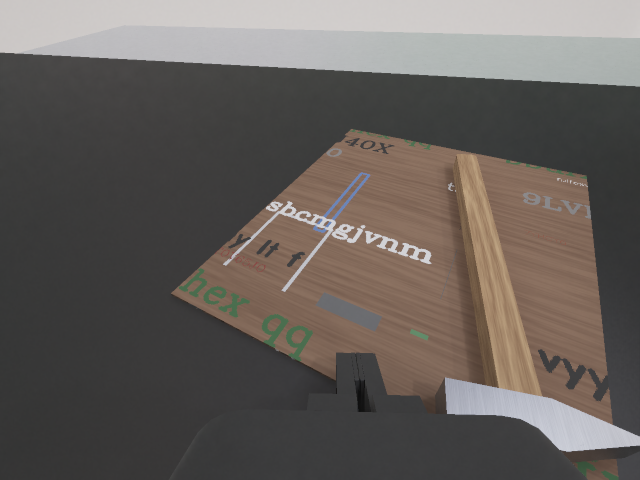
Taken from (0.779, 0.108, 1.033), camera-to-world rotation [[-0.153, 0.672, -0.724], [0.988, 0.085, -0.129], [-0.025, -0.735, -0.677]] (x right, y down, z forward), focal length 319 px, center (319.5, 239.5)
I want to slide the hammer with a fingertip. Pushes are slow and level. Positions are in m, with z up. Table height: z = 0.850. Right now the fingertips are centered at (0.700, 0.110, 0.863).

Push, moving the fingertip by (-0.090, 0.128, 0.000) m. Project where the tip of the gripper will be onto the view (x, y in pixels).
(549, 272)

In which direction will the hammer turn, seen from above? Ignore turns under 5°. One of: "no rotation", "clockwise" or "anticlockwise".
clockwise

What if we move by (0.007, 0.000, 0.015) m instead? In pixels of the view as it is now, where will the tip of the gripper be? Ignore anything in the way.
(355, 373)

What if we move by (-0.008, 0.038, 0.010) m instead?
(429, 360)
